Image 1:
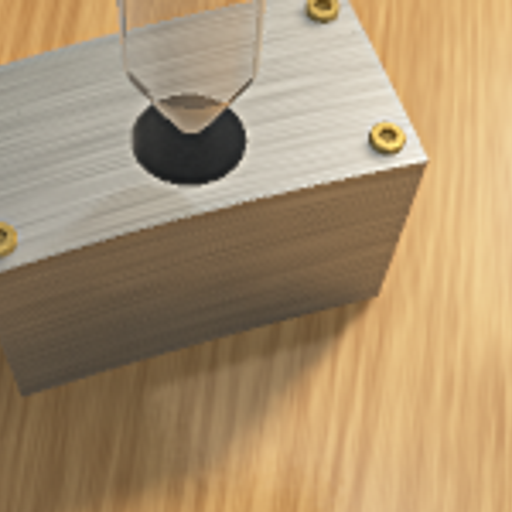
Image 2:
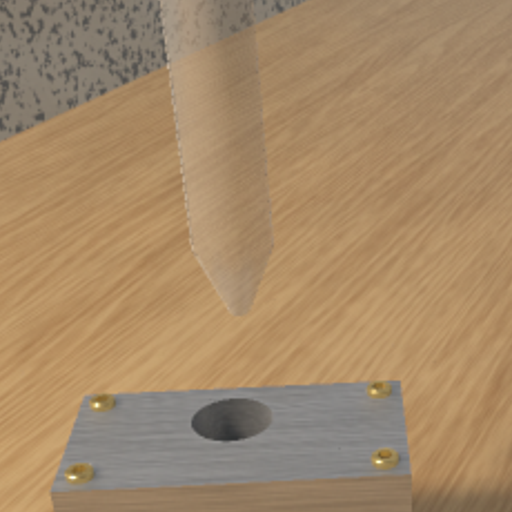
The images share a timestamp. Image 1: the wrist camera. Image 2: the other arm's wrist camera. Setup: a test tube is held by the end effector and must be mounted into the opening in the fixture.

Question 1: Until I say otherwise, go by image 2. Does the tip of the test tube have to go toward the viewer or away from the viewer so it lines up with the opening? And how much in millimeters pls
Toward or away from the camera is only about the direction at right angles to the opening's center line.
10.6 mm toward

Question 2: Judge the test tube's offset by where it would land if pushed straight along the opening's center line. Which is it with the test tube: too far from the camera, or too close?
Too far from the camera, 10.6 mm.

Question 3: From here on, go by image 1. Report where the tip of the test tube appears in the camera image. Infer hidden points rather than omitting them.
(191, 120)

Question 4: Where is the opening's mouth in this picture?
(188, 138)

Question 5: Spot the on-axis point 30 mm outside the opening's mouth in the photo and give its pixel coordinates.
(188, 33)

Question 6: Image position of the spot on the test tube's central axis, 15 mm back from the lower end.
(191, 62)

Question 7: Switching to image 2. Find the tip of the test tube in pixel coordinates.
(239, 311)

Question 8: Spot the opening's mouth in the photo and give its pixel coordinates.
(232, 419)

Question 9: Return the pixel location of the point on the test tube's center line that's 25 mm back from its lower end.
(229, 211)

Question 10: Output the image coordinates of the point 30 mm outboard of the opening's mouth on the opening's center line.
(218, 305)

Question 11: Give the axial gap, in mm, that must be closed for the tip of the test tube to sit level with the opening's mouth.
22.7 mm

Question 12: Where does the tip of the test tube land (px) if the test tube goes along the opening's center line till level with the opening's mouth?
(248, 395)

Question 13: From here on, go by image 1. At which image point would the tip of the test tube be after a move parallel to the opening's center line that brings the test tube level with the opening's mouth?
(190, 195)

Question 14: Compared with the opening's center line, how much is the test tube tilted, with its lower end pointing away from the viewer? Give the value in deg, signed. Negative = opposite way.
0
